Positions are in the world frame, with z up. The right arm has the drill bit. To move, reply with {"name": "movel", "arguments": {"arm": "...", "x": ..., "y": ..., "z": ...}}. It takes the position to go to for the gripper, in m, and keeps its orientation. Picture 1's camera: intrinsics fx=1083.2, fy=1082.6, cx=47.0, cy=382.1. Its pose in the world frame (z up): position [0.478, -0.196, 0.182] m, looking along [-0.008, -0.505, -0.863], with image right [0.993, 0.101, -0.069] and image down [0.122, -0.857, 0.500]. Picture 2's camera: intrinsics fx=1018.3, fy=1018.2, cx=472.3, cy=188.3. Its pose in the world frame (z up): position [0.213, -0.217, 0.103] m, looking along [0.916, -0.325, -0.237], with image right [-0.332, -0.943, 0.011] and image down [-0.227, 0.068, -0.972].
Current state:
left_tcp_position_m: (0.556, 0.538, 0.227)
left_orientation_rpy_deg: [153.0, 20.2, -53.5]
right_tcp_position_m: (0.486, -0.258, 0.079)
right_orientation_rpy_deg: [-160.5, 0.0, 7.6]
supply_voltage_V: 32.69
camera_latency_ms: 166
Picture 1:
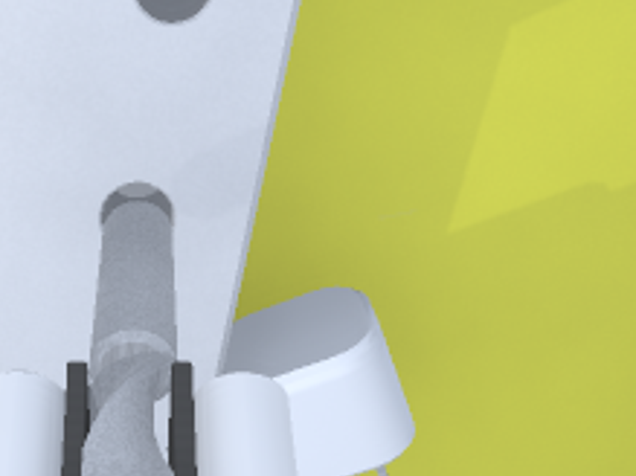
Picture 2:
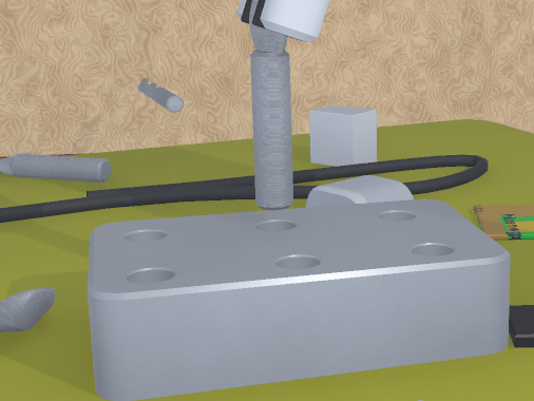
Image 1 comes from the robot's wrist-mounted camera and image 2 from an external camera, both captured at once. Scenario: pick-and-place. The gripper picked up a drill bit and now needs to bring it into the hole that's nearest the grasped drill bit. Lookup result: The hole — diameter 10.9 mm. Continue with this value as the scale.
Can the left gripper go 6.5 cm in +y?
{"name": "movel", "arguments": {"arm": "left", "x": 0.556, "y": 0.603, "z": 0.227}}

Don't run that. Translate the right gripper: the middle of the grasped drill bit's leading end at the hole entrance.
{"name": "movel", "arguments": {"arm": "right", "x": 0.486, "y": -0.258, "z": 0.074}}
